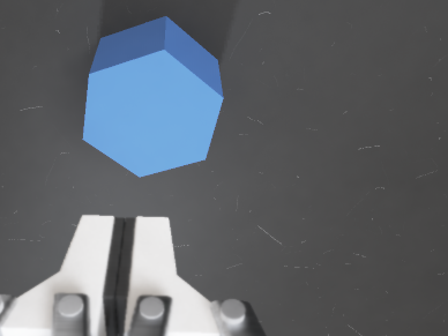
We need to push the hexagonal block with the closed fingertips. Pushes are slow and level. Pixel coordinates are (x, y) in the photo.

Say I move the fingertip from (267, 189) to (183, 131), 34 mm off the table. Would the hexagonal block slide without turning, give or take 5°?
Yes.

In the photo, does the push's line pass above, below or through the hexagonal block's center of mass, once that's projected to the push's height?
Through it

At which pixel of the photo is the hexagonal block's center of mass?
(152, 98)

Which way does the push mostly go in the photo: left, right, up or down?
left
